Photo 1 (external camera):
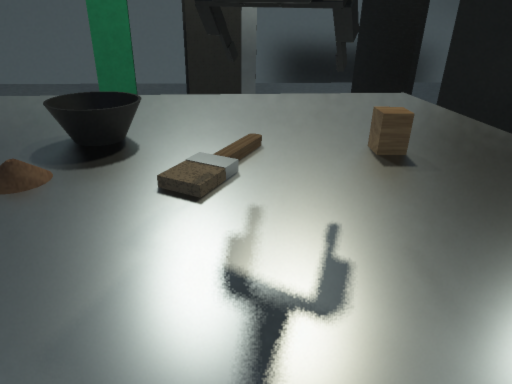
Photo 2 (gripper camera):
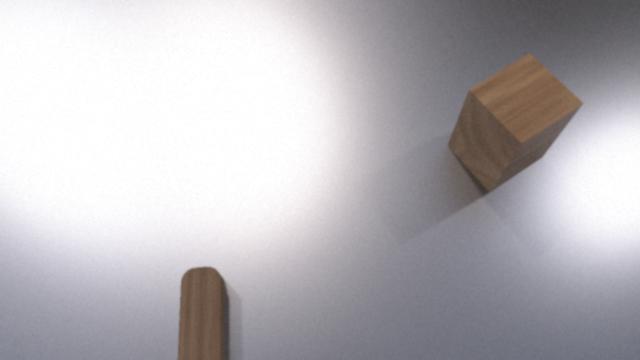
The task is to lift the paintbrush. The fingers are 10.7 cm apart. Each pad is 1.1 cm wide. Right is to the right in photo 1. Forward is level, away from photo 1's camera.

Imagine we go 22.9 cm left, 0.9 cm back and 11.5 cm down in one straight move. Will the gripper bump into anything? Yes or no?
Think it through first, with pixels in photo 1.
Path of the gripper's tip: (284, 63) to (62, 173)
Height above the table: 10.6 cm to -0.9 cm
After 23.1 cm, a finger hits the table at (117, 177).
Answer: Yes
